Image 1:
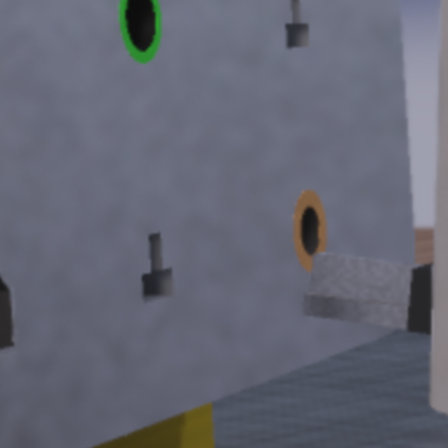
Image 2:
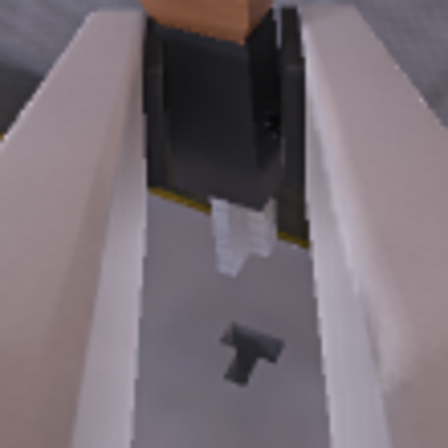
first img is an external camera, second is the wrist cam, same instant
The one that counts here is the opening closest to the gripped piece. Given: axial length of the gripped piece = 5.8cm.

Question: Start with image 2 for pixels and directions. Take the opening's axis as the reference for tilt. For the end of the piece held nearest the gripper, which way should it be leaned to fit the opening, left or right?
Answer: right
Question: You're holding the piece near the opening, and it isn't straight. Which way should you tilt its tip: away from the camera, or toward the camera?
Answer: away
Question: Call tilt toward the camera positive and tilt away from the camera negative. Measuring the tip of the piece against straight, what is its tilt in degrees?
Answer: +11°
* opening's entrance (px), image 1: [156, 266]
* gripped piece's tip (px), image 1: [312, 282]
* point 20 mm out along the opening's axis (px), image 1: [331, 264]
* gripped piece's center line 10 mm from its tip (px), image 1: [409, 294]
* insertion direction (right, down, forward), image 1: [-0.82, 0.04, 0.56]
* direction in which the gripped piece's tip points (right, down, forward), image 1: [-0.89, -0.09, 0.44]
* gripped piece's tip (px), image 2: [239, 255]
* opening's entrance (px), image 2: [246, 356]
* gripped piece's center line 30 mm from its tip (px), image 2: [216, 34]
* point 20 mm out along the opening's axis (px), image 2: [245, 259]
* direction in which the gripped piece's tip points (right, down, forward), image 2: [0.07, 0.86, 0.51]
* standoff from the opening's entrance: 17.2 mm
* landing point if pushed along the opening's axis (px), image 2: [240, 338]
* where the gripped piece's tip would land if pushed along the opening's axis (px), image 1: [164, 282]
